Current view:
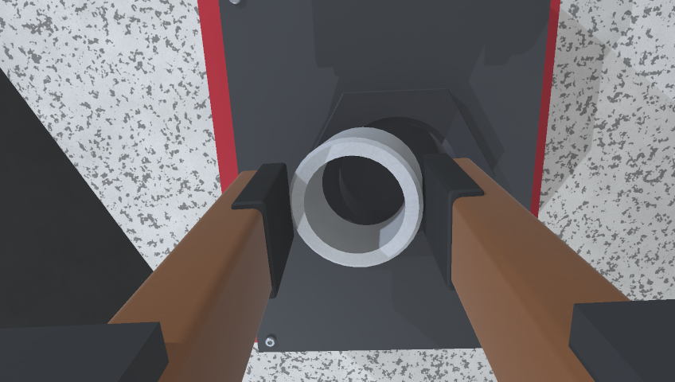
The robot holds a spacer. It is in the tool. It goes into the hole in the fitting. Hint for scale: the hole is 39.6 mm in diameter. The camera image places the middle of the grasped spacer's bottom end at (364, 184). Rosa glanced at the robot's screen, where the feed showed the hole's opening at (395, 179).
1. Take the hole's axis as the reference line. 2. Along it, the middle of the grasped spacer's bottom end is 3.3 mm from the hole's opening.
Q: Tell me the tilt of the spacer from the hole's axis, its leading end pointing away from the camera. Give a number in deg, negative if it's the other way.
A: 4
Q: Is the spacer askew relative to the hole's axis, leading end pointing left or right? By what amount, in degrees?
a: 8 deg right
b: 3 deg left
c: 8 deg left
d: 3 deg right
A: a
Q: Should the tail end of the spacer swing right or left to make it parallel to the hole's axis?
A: right
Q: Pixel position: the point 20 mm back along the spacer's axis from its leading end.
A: (355, 201)
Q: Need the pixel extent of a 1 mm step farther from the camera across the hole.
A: 2.7
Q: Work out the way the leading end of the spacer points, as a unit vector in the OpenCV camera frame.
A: [0.18, -0.26, 0.95]
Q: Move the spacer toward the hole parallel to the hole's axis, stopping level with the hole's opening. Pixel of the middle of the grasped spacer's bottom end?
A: (363, 182)
